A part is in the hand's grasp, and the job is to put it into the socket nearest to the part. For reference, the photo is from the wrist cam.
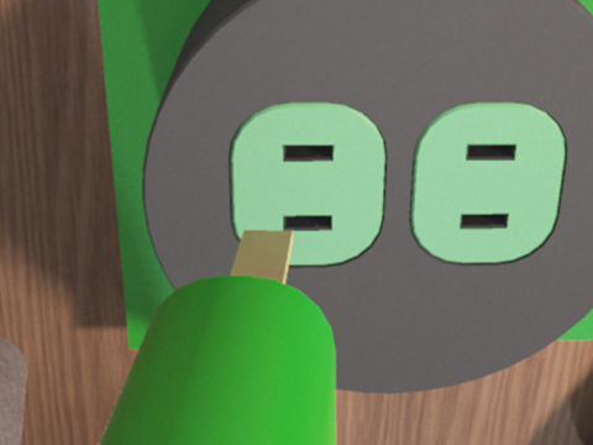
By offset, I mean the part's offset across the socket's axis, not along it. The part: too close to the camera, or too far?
Too far
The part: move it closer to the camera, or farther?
Closer
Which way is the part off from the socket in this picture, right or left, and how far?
Left, 5 mm
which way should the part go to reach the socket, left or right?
right
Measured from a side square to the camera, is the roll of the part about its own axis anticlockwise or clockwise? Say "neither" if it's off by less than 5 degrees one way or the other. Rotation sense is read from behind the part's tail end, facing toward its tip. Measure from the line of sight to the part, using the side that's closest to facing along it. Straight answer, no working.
anticlockwise
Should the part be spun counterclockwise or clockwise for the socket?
Clockwise
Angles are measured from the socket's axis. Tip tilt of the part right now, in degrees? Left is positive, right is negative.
-5°
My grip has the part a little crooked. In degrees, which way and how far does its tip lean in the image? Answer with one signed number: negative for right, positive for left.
-5°
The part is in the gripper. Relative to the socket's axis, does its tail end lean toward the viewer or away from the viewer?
toward
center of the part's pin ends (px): (269, 277)
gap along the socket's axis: 18 mm
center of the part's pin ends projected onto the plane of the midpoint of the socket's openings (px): (276, 193)
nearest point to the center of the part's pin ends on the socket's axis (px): (306, 272)
